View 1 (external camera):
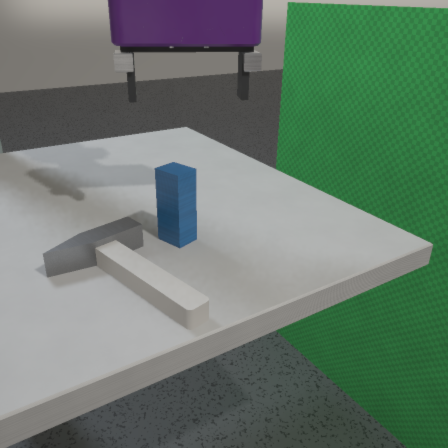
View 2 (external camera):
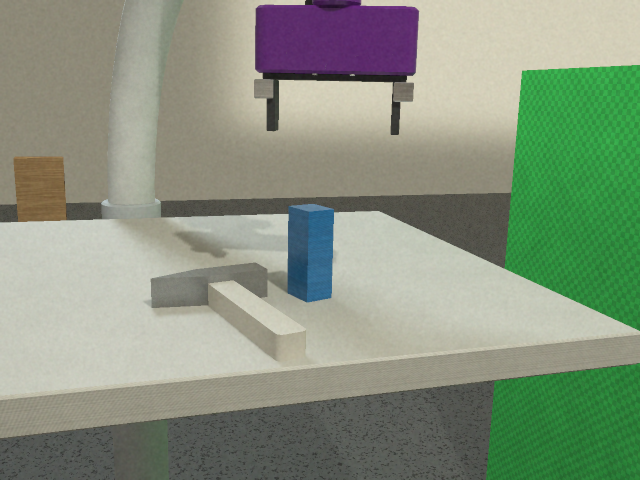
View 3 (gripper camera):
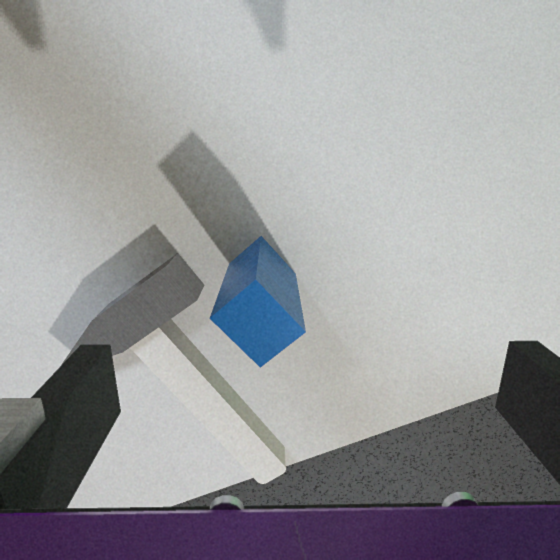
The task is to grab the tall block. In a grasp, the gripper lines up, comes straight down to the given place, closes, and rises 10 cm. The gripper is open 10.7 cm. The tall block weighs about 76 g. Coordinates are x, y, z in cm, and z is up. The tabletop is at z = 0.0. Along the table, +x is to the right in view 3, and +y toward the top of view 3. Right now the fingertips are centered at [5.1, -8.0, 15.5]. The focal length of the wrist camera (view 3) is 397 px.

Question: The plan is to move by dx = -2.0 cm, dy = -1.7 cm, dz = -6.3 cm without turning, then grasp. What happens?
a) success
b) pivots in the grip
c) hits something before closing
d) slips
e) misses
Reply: e
